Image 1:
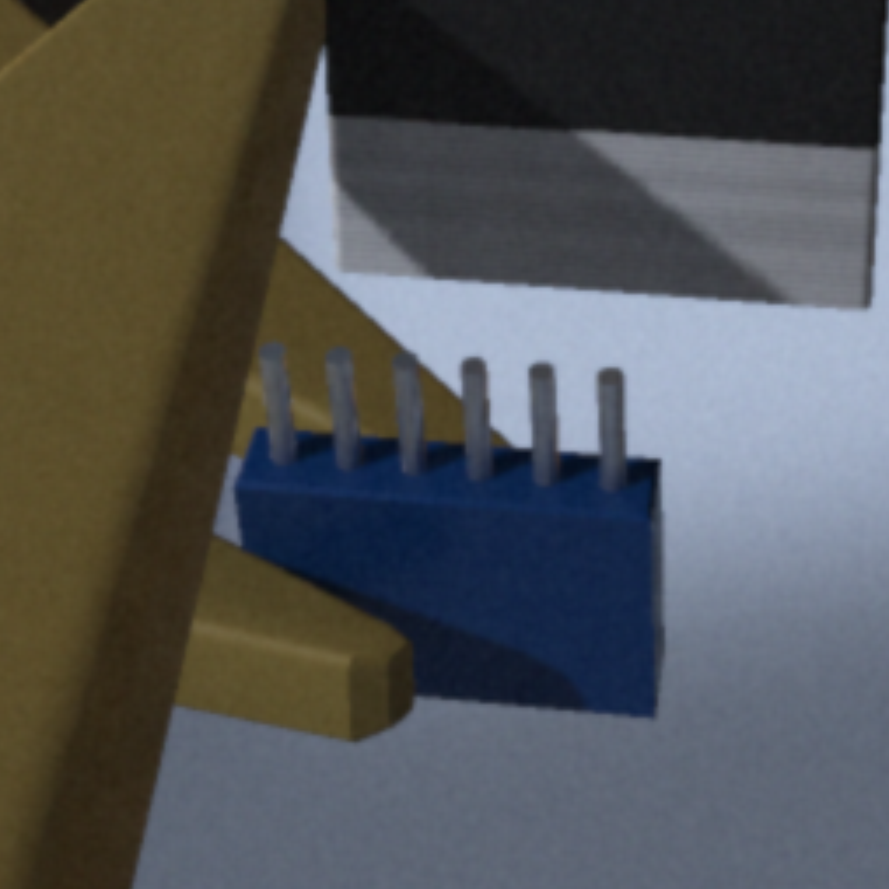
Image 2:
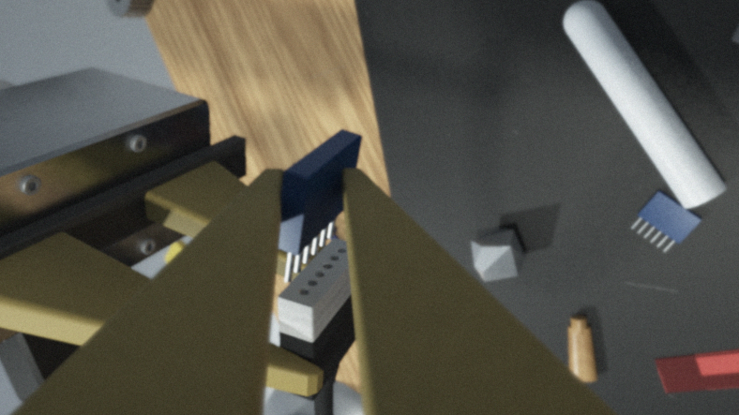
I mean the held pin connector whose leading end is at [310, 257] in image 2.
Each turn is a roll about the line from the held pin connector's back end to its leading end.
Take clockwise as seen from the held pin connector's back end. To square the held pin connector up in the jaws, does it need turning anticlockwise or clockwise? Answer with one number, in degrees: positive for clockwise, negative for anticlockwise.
-27

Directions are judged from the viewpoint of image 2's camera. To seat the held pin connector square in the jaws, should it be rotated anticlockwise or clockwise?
anticlockwise

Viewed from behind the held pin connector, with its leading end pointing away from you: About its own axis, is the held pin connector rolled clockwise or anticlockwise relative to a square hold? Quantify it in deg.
27° clockwise

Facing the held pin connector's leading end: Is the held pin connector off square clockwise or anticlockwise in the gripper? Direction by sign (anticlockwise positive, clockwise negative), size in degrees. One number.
27
